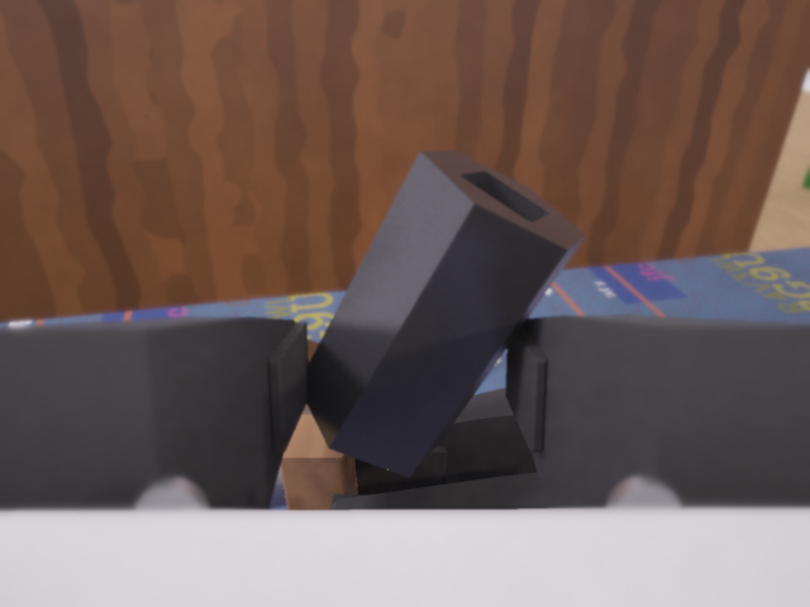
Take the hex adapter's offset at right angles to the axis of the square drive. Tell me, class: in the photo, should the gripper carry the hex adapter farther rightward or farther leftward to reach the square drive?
It should carry it farther leftward.
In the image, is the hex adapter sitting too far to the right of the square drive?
Yes
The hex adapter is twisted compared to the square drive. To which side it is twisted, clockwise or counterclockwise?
Clockwise
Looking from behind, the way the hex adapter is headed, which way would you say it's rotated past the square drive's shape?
Clockwise.
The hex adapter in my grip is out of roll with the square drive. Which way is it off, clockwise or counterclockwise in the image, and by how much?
Clockwise, by 26.2°.
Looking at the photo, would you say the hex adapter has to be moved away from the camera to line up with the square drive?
Yes
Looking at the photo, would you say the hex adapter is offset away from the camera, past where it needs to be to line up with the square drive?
No
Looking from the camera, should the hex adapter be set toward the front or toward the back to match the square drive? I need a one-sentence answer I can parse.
It should be set toward the back.
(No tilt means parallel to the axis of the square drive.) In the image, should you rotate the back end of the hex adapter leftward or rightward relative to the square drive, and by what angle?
Leftward, 28.5°
